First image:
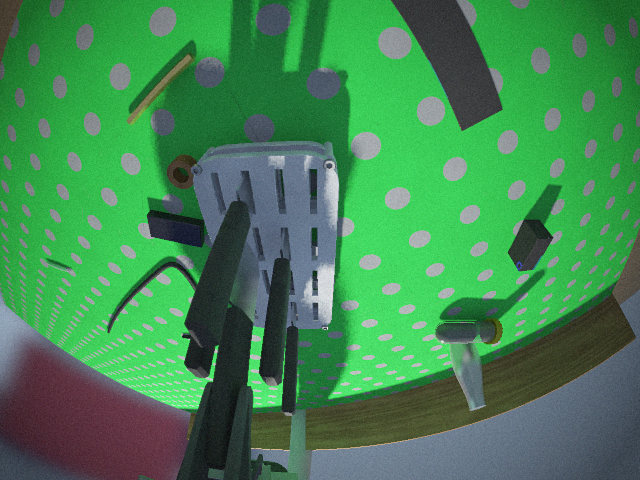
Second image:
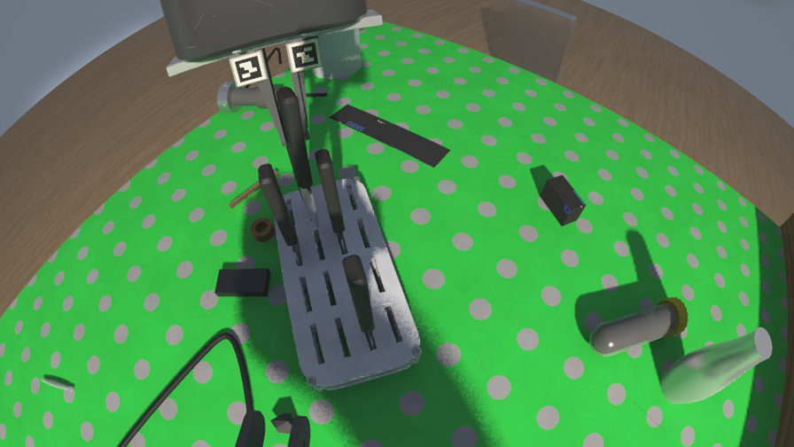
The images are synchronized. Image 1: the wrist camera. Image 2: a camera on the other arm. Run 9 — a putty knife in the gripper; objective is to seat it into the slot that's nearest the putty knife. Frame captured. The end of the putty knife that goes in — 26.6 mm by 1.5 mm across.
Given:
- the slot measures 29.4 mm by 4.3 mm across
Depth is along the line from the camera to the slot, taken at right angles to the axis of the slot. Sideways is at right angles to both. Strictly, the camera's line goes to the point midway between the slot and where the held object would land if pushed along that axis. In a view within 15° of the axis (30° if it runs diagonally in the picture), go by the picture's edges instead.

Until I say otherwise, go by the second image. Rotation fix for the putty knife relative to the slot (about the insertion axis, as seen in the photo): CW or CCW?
CW
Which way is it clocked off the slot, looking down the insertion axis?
Counterclockwise
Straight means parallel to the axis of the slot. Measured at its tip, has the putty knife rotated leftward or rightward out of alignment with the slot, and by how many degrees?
Leftward, 3°
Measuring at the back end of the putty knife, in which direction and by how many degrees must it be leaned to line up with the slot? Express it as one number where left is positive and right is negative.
+3°
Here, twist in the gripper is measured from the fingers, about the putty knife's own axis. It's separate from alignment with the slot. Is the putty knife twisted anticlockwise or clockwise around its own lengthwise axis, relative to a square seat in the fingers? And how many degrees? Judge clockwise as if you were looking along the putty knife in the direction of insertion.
14° anticlockwise
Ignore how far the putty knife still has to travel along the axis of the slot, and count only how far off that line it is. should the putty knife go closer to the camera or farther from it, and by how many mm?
closer to the camera, 12 mm
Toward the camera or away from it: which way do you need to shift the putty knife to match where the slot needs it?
Toward
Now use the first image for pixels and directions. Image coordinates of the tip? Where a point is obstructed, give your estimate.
[251, 249]
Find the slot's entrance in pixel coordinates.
[258, 245]
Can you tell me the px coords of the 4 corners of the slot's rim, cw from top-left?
[251, 228], [258, 228], [264, 260], [258, 260]
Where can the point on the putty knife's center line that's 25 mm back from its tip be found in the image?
[245, 283]
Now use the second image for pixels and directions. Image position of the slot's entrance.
[318, 244]
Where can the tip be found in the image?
[312, 220]
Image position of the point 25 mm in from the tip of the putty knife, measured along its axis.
[307, 199]
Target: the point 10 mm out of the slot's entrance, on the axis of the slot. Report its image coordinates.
[316, 237]
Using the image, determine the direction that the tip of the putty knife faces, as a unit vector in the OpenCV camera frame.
[-0.05, 0.59, 0.80]
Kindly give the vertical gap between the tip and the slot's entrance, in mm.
16
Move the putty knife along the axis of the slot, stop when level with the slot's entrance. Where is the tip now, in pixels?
[316, 232]
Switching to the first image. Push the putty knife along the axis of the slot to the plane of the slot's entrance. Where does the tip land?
[256, 231]
